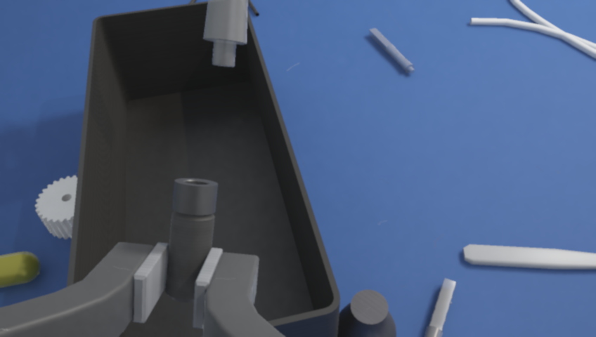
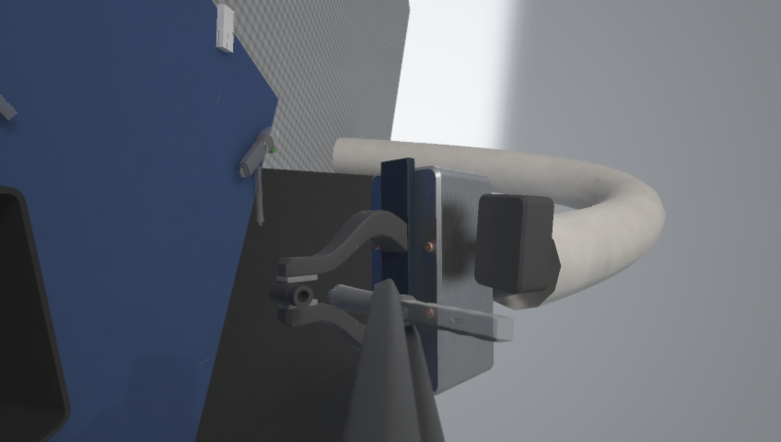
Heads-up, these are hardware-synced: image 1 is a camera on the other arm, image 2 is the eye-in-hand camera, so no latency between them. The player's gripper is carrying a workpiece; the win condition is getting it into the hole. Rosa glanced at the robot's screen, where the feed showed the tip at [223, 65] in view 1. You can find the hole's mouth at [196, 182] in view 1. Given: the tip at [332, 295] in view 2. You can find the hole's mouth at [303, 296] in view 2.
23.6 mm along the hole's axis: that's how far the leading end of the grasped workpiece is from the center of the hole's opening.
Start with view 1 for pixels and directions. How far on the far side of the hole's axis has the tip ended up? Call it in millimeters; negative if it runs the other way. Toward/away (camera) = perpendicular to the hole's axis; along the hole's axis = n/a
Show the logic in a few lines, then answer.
View 1: tip at [223, 65], hole at [196, 182]
View 2: tip at [332, 295], hole at [303, 296]
Let g be the gap along the axis, d the offset away from view 1's camera, and s the offset to the right in view 1
s ≈ 3.1 mm
In view 1 it looks 23.4 mm out along the axis: 0.99 g + 0.17 d = 23.4
In view 2 it looks 9.3 mm out along the axis: 0.48 g - 0.78 d - 0.39 s = 9.3
Solving: g = 23.5 mm, d = 1.0 mm
So: 1.0

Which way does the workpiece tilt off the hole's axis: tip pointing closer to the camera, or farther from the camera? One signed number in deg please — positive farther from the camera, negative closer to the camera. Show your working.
If it were straight, the workpiece would be seen about 94° from end-on
It's seen about 92° from end-on
Its tail end leans 94 - 92 = 2° closer to the camera, so its tip points farther from the camera
So: 2
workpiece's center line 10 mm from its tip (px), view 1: [227, 13]
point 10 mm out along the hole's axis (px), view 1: [201, 132]
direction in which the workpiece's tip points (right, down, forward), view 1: [-0.10, 0.98, 0.15]
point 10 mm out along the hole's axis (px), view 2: [316, 299]
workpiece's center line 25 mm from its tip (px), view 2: [378, 304]
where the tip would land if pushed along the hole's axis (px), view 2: [299, 289]
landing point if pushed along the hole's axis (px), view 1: [211, 182]

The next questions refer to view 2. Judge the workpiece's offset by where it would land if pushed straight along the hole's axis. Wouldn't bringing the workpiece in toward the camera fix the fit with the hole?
No
